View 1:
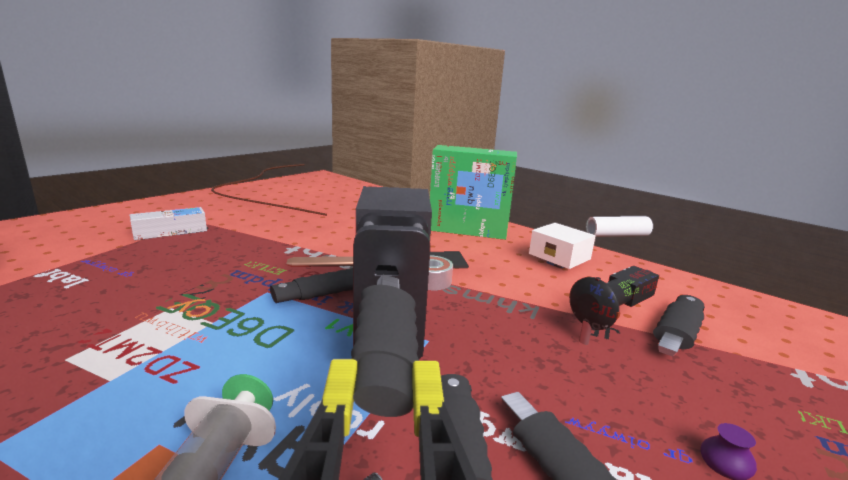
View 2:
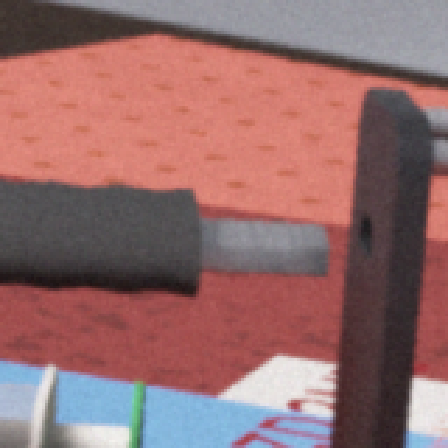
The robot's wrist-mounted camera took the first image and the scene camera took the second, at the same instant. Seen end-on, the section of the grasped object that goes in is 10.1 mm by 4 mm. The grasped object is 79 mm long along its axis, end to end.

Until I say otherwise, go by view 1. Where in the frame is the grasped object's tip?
[389, 280]
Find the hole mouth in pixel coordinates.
[386, 270]
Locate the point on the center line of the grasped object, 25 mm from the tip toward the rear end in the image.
[388, 307]
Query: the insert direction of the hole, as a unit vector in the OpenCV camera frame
[-0.04, -0.36, 0.93]
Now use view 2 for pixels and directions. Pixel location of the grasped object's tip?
[324, 248]
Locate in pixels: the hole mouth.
[366, 234]
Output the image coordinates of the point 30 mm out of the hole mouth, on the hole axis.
[155, 225]
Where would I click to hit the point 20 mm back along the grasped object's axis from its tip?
[184, 241]
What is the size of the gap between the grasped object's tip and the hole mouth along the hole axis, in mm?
6
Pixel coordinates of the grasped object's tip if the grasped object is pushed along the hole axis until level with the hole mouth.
[366, 250]
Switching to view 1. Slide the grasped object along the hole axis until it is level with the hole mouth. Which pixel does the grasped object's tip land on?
[389, 274]
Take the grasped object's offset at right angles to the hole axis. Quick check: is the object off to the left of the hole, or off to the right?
It's off to the right.
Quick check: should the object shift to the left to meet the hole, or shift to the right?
It should shift to the left.
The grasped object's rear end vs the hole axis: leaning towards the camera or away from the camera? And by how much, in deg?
0.7° towards
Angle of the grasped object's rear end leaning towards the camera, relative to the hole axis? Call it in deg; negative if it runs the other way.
0.7
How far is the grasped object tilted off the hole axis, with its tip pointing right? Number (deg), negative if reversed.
-0.6
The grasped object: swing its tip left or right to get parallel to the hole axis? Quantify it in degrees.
0.6° right
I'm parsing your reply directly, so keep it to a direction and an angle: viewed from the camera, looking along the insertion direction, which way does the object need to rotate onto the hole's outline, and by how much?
counterclockwise 14.5°
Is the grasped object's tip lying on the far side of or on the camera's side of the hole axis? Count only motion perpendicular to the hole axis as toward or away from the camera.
far side
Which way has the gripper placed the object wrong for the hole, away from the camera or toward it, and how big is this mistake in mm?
Away from the camera, 2 mm.
